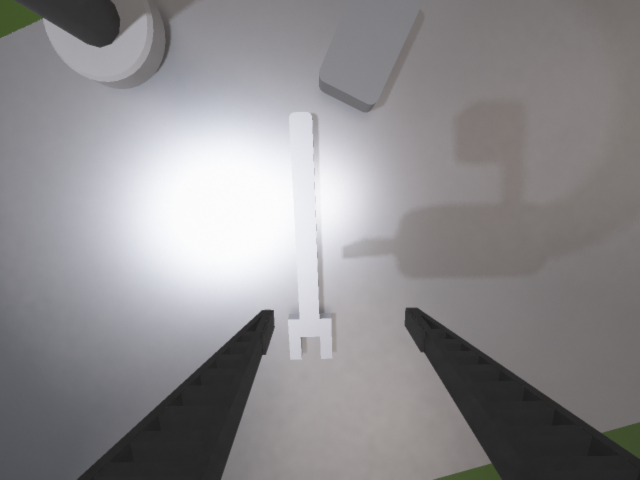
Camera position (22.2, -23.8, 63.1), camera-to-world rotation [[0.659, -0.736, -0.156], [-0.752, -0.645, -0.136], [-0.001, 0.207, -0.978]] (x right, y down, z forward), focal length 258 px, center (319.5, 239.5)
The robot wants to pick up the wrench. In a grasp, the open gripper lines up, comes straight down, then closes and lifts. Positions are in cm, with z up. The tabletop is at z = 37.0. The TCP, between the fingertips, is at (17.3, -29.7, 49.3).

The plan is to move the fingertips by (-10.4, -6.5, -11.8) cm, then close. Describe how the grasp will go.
The fingers miss it, and close on air.
